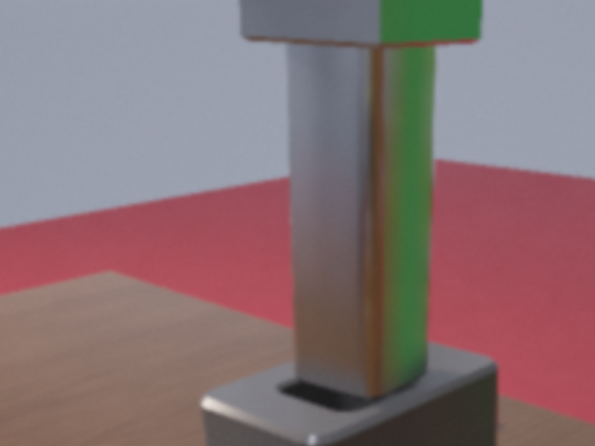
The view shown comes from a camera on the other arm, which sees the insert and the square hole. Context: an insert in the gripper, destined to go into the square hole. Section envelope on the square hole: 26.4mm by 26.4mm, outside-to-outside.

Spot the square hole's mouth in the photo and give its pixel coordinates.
(347, 384)

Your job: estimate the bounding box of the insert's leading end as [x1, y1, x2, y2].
[293, 355, 427, 402]

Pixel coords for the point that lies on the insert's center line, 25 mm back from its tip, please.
(361, 278)

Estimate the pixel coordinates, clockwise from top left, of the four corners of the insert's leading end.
(293, 379), (353, 355), (427, 375), (369, 402)

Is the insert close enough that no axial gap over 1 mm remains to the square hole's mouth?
Yes

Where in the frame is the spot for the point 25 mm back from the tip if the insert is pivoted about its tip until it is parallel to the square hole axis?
(356, 278)

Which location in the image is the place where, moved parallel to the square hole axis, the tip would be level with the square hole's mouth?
(361, 380)

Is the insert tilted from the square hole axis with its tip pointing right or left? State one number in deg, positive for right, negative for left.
-2.6

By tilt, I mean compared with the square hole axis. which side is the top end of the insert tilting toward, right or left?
right

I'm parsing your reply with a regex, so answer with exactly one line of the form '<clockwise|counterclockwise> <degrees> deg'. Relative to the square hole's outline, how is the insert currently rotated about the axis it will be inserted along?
counterclockwise 6.1 deg

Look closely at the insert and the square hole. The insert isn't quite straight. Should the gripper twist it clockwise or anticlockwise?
clockwise

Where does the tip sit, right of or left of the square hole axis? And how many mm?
3.5 mm right

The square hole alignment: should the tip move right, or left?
Left

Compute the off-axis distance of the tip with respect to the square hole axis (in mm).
4.4
